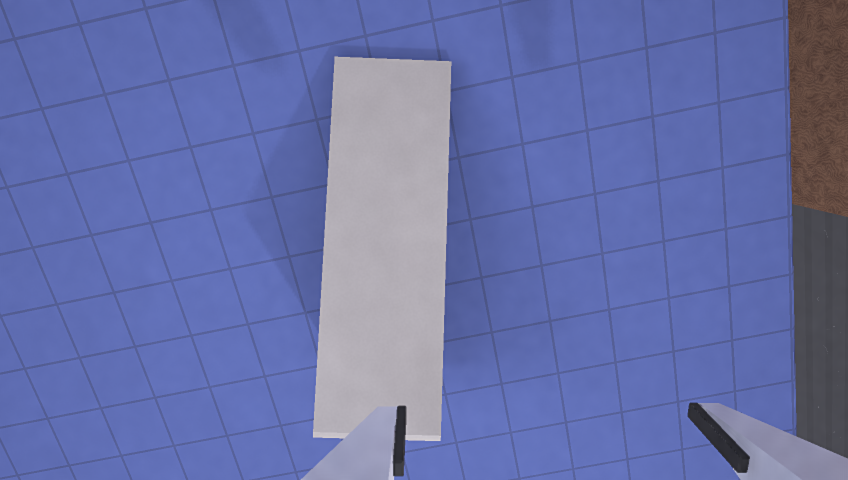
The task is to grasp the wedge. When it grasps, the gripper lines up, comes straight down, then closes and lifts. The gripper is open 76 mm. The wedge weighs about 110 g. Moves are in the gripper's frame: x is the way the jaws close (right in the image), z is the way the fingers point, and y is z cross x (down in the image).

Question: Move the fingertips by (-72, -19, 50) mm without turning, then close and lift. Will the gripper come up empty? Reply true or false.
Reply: true

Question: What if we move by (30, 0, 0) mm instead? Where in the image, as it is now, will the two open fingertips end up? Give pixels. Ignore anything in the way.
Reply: (519, 410) and (799, 407)

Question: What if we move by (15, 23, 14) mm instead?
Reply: (457, 450) and (701, 447)
